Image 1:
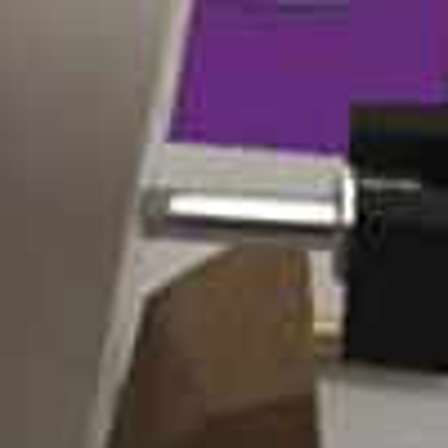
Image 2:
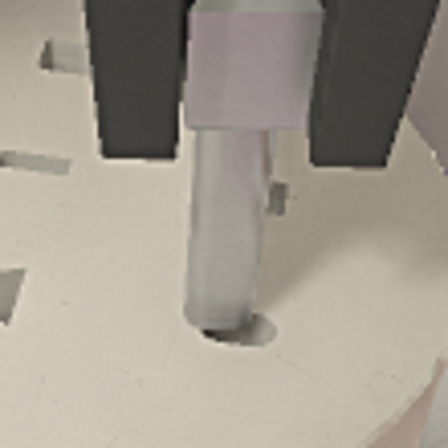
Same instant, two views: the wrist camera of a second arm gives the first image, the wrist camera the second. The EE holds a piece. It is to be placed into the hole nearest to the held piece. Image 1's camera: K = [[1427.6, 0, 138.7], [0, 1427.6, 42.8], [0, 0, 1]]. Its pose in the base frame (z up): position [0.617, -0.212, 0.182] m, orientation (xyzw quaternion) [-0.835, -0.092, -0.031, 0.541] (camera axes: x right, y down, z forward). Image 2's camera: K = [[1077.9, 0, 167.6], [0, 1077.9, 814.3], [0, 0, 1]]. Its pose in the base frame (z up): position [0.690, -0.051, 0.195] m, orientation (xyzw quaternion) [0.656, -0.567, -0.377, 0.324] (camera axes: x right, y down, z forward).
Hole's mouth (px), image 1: [138, 213]
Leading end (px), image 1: [143, 212]
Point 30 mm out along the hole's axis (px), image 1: [364, 258]
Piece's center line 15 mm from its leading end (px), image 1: [255, 219]
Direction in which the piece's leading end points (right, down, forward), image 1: [-0.99, -0.05, 0.09]
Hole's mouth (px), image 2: [237, 327]
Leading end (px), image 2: [218, 315]
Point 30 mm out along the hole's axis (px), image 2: [279, 32]
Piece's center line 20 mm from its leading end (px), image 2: [234, 149]
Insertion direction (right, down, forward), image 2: [-0.07, 0.50, 0.86]
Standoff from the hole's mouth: 1 mm
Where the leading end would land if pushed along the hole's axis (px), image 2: [217, 318]
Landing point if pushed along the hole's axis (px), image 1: [139, 211]
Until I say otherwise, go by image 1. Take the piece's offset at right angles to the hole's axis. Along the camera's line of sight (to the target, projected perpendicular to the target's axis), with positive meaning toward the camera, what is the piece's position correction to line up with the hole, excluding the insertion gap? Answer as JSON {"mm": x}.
{"mm": 3}
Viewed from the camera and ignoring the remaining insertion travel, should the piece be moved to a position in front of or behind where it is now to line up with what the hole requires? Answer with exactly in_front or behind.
in_front
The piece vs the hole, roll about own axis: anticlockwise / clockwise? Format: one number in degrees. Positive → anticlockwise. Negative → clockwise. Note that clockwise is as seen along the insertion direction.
11
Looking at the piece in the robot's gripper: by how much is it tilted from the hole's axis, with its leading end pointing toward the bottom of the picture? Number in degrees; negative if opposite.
7
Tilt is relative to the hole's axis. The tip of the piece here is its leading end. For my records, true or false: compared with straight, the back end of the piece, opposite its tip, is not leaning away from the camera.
True
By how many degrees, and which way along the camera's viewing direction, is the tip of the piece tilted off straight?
3° away from the camera
